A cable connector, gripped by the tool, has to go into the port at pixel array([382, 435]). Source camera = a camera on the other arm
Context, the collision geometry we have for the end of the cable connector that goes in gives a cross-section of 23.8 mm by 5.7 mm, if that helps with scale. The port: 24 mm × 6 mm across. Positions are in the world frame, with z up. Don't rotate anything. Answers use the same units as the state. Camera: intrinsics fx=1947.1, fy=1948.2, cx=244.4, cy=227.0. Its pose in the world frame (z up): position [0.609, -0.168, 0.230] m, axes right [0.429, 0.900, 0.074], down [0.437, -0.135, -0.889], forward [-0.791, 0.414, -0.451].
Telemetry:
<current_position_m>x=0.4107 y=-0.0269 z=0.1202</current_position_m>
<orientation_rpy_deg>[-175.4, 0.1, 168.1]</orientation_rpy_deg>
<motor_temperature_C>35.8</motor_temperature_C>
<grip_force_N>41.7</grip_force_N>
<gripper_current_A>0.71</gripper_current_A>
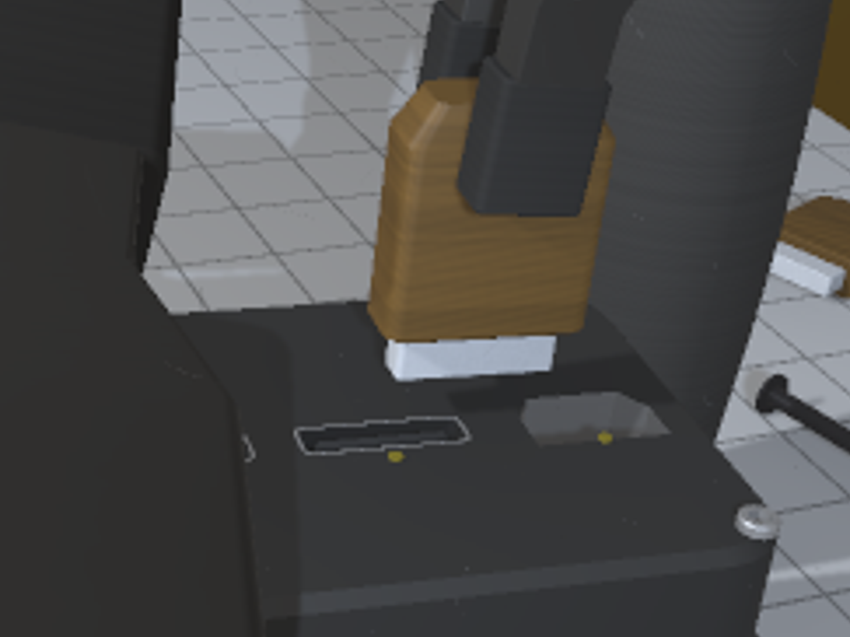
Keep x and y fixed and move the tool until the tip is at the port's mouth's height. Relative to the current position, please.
x=0.0000 y=0.0000 z=-0.0070

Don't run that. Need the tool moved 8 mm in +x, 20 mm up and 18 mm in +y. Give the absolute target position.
x=0.4187 y=-0.0089 z=0.1402
